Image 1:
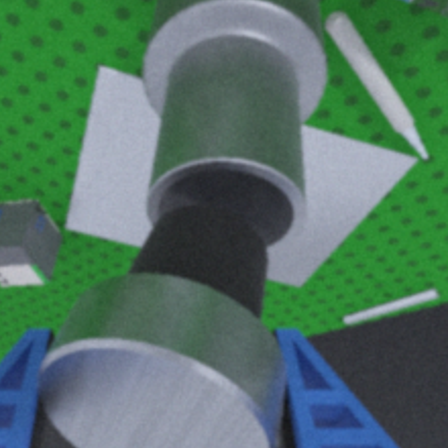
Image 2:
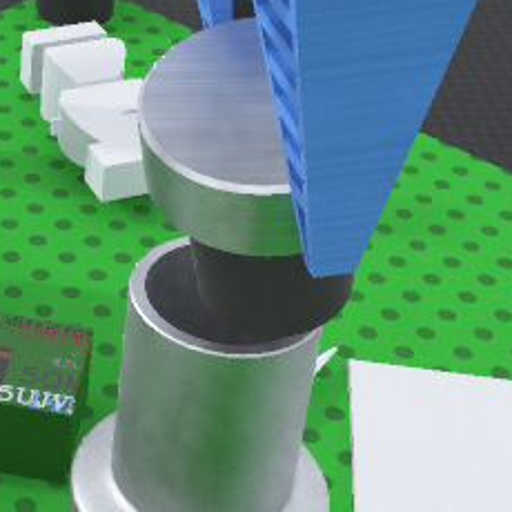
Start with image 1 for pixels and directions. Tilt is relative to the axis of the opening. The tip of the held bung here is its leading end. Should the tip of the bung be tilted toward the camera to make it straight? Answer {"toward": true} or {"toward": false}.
{"toward": true}
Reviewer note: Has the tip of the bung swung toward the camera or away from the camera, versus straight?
The tip has swung 12° away from the camera.
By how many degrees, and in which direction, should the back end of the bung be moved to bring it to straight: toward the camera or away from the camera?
12°, away from the camera
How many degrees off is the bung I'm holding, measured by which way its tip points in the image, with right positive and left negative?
9°
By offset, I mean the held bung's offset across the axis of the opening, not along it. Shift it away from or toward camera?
Toward
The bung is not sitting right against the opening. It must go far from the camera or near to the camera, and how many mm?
Near to the camera, by 8 mm.
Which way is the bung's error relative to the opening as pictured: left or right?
Left
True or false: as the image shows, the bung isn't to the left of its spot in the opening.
False
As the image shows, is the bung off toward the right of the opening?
No
